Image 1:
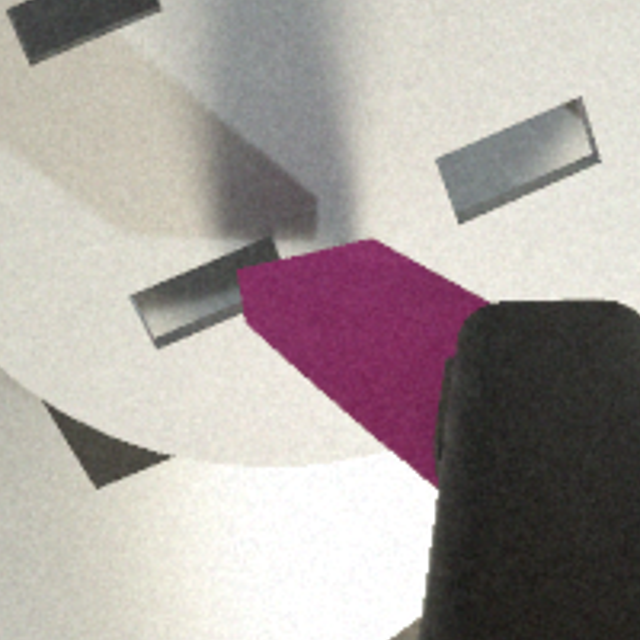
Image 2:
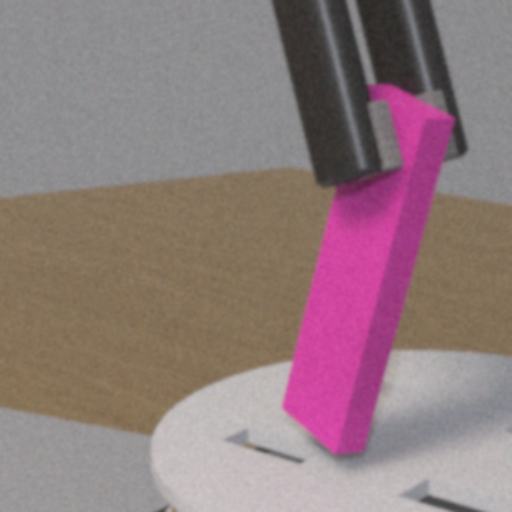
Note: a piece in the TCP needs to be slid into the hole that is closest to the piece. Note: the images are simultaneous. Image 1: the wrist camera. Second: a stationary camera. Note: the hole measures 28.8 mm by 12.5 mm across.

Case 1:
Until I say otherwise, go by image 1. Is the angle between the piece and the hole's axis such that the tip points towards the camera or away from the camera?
Away

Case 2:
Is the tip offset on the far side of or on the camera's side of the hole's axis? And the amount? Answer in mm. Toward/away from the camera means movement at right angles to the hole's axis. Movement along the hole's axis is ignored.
Camera's side, 1.7 mm

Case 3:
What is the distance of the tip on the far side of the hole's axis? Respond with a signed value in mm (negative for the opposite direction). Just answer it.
-1.7

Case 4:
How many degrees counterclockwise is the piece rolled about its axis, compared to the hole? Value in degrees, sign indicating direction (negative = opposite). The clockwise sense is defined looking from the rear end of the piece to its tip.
-16

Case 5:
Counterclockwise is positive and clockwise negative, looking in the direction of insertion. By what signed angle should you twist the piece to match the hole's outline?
+16°

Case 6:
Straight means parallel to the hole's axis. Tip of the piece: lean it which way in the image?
Right

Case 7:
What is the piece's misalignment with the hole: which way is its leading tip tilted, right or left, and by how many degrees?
Left, 14 degrees

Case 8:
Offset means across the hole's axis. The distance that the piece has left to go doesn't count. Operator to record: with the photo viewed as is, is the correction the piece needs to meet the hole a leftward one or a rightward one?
Leftward

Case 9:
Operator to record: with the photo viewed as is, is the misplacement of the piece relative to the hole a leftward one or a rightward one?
Rightward
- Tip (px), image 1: (309, 279)
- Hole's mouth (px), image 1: (212, 293)
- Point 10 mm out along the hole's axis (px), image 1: (218, 318)
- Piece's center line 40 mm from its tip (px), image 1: (409, 349)
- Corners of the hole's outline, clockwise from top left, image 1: (128, 296), (270, 235), (295, 290), (156, 350)
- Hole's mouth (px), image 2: (273, 445)
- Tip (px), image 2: (321, 429)
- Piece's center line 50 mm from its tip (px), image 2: (363, 269)
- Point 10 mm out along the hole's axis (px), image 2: (272, 413)
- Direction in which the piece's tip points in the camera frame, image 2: [-0.15, 0.92, 0.37]
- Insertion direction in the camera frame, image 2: [0.07, 0.97, 0.24]
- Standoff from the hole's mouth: 9.5 mm
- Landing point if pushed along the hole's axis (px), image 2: (322, 460)
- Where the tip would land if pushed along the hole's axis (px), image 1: (300, 257)

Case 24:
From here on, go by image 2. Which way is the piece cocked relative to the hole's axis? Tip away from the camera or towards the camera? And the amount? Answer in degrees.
Away, 5°

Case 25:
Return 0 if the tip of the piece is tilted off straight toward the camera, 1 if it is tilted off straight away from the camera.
1
